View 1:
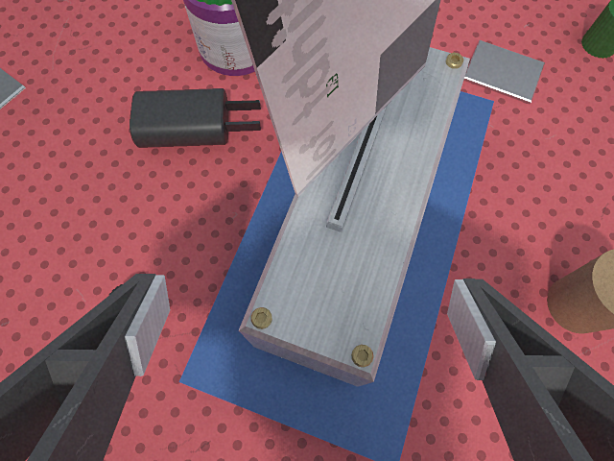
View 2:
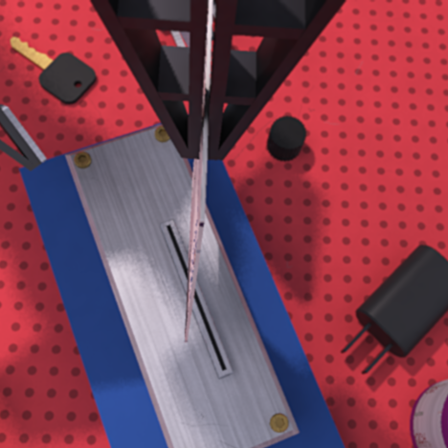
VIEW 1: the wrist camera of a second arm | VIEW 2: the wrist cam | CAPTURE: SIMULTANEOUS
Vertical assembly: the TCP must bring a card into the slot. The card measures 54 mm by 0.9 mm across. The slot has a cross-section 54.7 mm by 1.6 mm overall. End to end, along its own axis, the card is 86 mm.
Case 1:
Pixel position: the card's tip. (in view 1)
x=362, y=128

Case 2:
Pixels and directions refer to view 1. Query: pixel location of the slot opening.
x=362, y=148

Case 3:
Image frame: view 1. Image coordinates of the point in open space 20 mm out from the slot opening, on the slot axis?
x=370, y=112

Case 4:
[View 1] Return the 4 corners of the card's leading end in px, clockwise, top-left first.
x=419, y=68, x=421, y=69, x=301, y=193, x=299, y=191

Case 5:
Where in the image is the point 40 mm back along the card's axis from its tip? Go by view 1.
x=366, y=27

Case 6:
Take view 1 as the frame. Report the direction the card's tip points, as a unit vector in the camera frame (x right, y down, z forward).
[0.10, 0.29, 0.95]

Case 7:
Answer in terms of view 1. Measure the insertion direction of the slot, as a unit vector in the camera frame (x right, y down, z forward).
[0.00, 0.36, 0.93]

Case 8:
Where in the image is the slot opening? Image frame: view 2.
x=195, y=295

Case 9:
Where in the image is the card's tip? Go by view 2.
x=189, y=259

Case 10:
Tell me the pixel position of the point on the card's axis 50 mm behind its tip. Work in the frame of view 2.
x=197, y=184

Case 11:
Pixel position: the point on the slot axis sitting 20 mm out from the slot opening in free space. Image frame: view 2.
x=196, y=282

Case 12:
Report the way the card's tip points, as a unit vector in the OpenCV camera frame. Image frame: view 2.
[-0.10, 0.42, 0.90]

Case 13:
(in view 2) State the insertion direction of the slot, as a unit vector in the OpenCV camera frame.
[-0.07, 0.31, 0.95]

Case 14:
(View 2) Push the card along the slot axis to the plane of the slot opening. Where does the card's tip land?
x=189, y=275

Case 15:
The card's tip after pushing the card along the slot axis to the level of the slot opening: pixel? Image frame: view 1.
x=354, y=166

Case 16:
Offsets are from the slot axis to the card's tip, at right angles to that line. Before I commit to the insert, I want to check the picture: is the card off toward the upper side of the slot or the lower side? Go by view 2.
It's off toward the upper side in the picture.

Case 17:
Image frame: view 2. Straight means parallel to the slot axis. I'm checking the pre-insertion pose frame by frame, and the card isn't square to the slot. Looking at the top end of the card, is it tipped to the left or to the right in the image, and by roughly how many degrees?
To the right, about 2°

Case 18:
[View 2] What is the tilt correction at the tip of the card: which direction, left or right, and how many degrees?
Right, 2°

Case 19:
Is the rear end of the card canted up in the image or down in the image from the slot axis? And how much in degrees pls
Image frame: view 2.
up, 7 degrees

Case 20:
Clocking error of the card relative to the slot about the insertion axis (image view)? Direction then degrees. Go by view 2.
CW 23 deg

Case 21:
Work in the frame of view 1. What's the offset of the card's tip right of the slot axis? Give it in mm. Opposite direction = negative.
-1.4

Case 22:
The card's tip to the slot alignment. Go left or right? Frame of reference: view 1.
right
